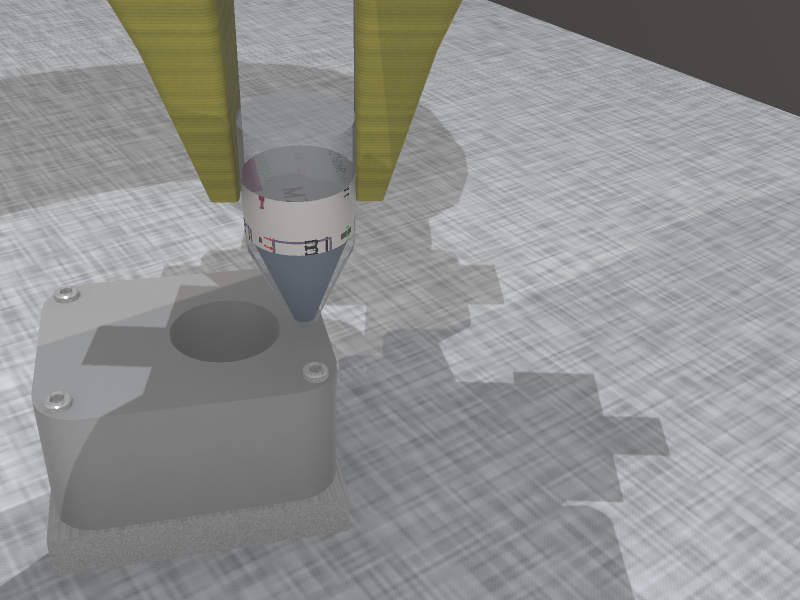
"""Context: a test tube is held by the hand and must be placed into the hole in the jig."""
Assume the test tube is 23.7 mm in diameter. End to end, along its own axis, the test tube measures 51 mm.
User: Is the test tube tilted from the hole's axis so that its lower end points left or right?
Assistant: right
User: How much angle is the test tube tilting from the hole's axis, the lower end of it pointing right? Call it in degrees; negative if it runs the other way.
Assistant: 2
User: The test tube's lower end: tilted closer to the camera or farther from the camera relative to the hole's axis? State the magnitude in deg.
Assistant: farther, 4 deg
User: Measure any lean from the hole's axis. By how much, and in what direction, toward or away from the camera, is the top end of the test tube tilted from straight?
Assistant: 4° toward the camera
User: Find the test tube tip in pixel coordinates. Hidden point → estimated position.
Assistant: x=304, y=318
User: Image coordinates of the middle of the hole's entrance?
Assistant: x=225, y=329
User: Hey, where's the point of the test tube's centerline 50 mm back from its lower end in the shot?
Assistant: x=295, y=119
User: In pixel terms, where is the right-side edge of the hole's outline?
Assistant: x=280, y=327
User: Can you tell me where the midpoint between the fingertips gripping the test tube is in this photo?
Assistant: x=298, y=183
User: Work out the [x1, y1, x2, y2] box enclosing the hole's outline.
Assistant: [169, 300, 280, 362]
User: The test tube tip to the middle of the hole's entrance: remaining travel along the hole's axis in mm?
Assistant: 3 mm
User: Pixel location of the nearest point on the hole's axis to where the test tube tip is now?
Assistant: x=224, y=318
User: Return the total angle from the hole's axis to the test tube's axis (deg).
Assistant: 4 deg
